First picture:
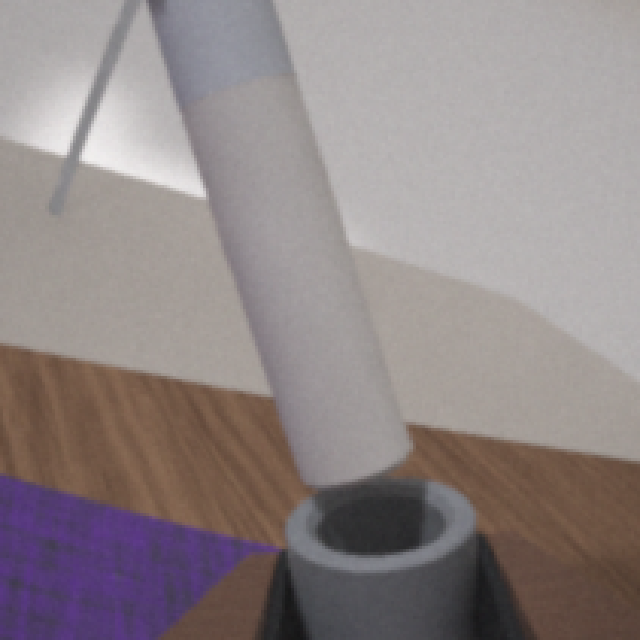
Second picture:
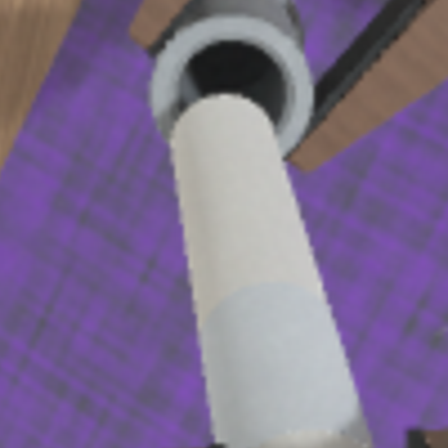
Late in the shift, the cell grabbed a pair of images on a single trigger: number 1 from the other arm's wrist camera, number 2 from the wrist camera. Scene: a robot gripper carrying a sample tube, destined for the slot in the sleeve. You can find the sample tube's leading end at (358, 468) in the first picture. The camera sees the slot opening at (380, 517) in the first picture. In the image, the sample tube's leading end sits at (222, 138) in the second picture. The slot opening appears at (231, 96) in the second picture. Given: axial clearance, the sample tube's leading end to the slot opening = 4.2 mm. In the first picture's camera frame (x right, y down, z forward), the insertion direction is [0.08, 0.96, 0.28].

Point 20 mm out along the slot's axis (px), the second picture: (232, 131)
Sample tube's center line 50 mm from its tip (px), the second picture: (276, 373)
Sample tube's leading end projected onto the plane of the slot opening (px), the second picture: (222, 130)
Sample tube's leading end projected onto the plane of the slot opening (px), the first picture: (361, 500)
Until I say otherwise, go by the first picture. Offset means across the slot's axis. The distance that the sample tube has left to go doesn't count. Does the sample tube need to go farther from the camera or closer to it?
Closer to the camera, by 4 mm.
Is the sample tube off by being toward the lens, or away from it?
Away from the lens, 4 mm.
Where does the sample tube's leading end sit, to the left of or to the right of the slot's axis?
Left
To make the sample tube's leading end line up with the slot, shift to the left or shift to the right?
Right
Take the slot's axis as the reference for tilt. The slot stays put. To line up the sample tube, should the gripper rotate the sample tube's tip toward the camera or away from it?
Rotate the tip 6.3° away from the camera.
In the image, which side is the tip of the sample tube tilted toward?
Right
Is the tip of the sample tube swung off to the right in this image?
Yes.
